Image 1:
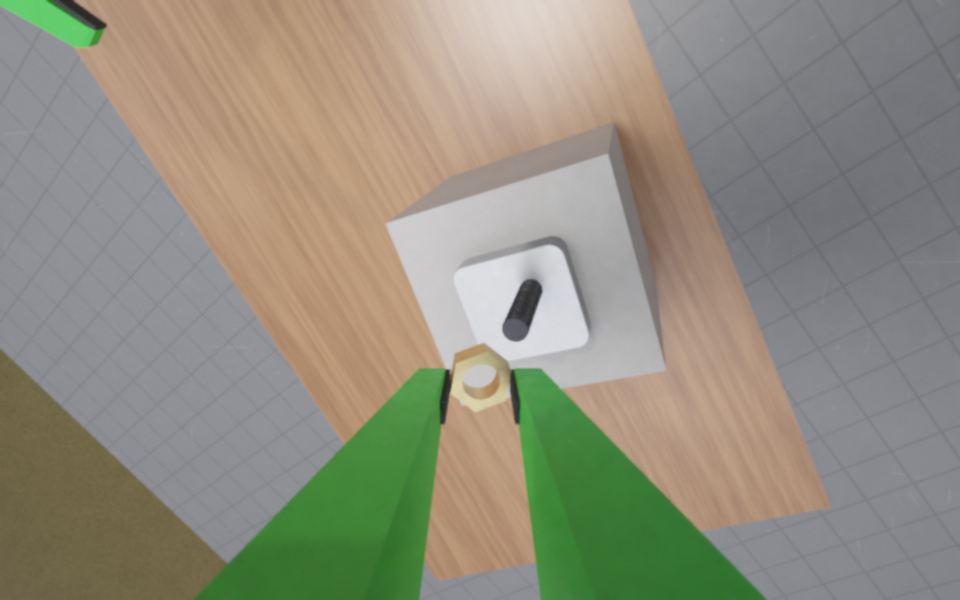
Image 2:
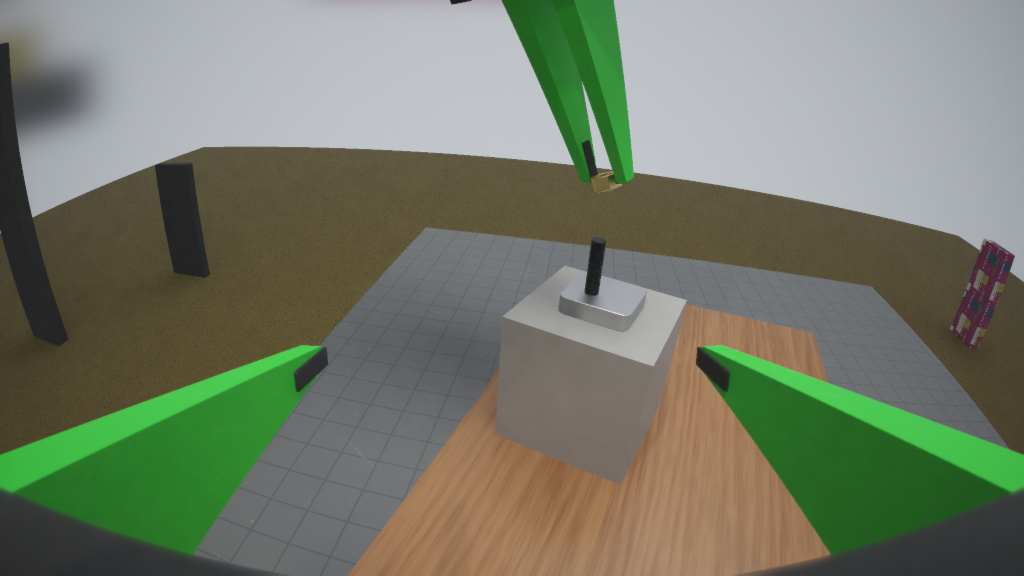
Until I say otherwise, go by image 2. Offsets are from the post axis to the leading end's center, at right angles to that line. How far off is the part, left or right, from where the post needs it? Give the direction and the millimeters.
1 mm right
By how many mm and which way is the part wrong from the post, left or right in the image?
1 mm right
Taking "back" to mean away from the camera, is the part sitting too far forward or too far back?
too far forward
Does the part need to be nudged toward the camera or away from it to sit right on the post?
Away from it
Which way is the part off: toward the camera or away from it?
Toward the camera, 5 mm.
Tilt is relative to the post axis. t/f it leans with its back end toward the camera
false
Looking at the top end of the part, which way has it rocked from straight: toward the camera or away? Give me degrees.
Away from the camera, 4.4°
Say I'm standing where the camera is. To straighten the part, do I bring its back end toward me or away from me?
Toward
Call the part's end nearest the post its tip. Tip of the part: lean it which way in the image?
Left
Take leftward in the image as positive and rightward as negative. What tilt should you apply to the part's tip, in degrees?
21.3°
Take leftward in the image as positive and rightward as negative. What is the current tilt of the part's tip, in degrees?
-21.3°
